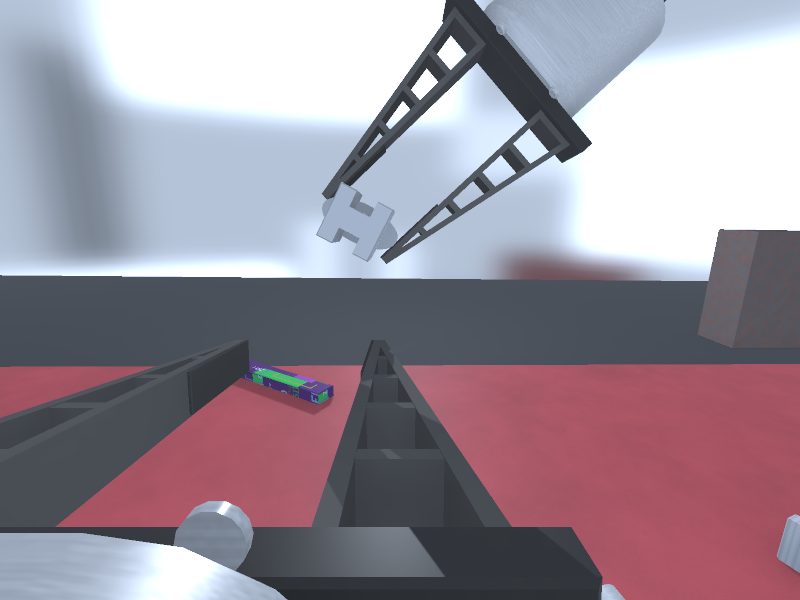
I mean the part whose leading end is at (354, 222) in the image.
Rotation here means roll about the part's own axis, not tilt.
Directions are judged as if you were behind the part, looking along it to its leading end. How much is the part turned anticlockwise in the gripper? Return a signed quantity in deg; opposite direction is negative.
-20
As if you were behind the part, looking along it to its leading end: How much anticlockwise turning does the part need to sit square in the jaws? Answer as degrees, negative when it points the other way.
20
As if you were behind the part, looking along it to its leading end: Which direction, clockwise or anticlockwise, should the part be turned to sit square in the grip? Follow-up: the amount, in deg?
anticlockwise, 20 degrees
